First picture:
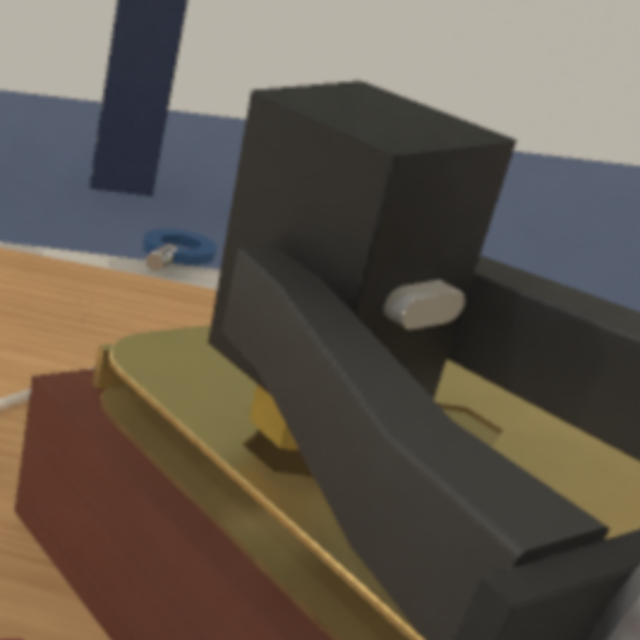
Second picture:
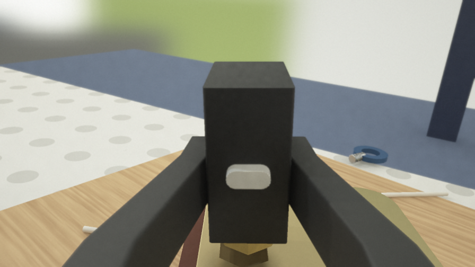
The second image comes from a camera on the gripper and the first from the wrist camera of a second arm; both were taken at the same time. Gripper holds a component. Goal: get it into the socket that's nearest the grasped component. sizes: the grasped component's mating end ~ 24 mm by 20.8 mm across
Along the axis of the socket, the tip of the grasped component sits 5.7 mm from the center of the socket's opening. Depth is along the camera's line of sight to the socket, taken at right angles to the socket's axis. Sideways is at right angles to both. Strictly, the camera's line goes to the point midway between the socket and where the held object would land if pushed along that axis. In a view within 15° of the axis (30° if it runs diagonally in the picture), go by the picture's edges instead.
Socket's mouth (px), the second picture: (243, 250)
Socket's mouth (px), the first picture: (293, 451)

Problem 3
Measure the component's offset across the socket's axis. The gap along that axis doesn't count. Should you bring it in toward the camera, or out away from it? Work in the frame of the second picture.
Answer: In toward the camera

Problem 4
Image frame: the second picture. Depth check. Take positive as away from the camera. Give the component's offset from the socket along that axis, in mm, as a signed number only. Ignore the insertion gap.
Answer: +1.4
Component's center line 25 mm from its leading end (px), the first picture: (323, 332)
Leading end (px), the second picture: (248, 237)

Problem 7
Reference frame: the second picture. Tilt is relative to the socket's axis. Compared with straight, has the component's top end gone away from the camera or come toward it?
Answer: Toward
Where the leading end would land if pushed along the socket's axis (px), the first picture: (294, 447)

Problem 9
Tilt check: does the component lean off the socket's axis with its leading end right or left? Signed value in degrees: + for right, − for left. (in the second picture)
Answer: 4

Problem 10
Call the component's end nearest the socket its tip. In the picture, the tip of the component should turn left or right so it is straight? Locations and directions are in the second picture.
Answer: left
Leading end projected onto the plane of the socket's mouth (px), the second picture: (247, 248)

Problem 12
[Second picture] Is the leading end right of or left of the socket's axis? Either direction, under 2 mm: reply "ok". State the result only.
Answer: ok

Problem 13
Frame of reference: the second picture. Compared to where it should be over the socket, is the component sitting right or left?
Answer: right

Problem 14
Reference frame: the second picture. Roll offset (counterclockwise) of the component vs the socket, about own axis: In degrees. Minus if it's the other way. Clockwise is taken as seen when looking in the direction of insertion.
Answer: -1
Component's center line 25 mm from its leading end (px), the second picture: (248, 187)
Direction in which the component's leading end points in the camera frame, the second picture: [0.01, 0.93, 0.37]
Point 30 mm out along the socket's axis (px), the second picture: (249, 190)
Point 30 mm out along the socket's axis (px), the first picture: (326, 336)
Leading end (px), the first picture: (300, 427)

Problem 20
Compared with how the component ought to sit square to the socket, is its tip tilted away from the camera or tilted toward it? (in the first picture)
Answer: Away from the camera

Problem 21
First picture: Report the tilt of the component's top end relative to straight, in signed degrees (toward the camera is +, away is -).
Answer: +4°

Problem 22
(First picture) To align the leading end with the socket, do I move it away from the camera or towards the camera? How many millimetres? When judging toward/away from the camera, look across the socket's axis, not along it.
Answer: 2.0 mm towards

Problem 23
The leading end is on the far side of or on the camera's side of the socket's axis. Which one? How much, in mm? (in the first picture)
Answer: 2.0 mm to the far side
